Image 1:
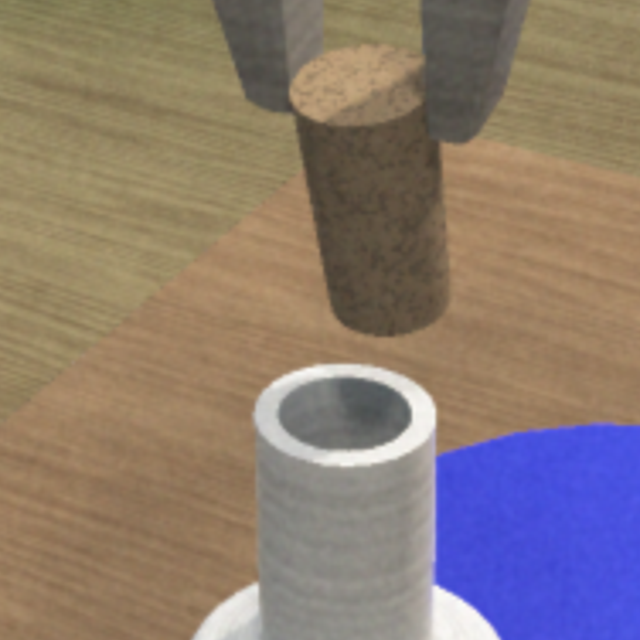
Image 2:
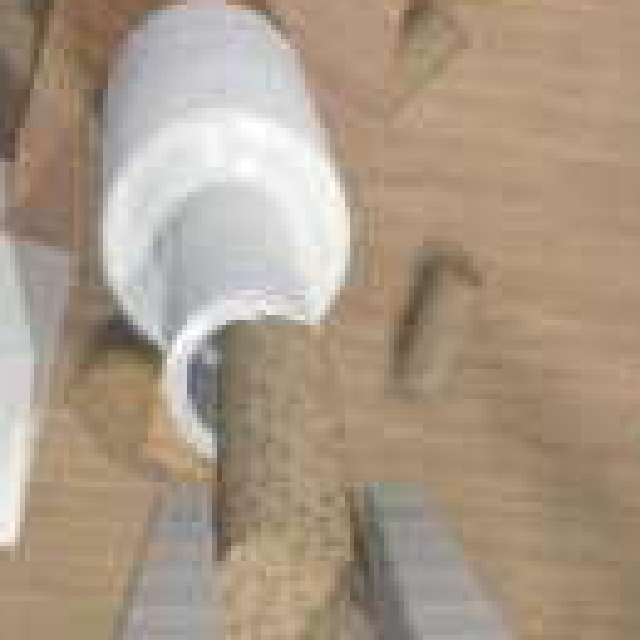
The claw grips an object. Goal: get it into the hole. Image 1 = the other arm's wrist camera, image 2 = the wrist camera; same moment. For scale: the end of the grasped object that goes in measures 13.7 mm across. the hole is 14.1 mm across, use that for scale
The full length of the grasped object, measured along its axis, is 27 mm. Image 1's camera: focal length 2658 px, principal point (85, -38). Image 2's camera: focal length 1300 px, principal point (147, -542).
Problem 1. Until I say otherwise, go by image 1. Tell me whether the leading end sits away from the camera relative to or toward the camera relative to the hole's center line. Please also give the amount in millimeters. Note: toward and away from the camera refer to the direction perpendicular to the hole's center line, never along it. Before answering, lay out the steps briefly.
Image 1: leading end at (390, 298), hole at (344, 413)
Image 2: leading end at (275, 369), hole at (245, 381)
Let g be the gap along the axis, d the offset away from image 1's camera, and s the offset to the right in image 1
s ≈ 4.8 mm
In image 1 it looks 11.9 mm out along the axis: 0.83 g + 0.55 d - 0.01 s = 11.9
In image 2 it looks -0.7 mm out along the axis: 0.52 g - 0.83 d - 0.19 s = -0.7
Solving: g = 10.3 mm, d = 6.2 mm
So: 6.2 mm away

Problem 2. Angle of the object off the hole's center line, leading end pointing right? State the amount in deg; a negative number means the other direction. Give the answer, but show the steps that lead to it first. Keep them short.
Leading end at (390, 298)
20 mm back along its center line: (369, 141)
If it were straight, that would be at (391, 128)
The difference has a component of 21.5 px left
At about 9.93 px/mm, that's 21.5 / 9.93 = 2.2 mm
Its tail end leans asin(2.2 / 20) = 6° that way, so its leading end points right
So: 6

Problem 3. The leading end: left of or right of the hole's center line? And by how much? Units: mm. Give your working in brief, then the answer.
Leading end at (390, 298), hole at (344, 413)
Gap along the axis ≈ 10.3 mm
Pushed straight in, it lands at (390, 381)
Its miss has a component of 46.1 px right
Scale that way ≈ 9.55 px/mm
Offset = 46.1 / 9.55 = 4.8 mm
So: 4.8 mm right

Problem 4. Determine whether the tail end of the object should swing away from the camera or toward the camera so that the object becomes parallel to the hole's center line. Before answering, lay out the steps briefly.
If it were straight, the object would be seen about 59° from end-on
It's seen about 52° from end-on
Its tail end leans 59 - 52 = 7° toward the camera, so its leading end points away from the camera
So: away
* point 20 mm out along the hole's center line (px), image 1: (343, 246)
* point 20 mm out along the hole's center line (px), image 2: (263, 505)
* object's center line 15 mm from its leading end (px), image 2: (283, 487)
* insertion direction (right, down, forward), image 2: [-0.01, 0.08, 1.00]
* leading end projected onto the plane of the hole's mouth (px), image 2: (265, 315)
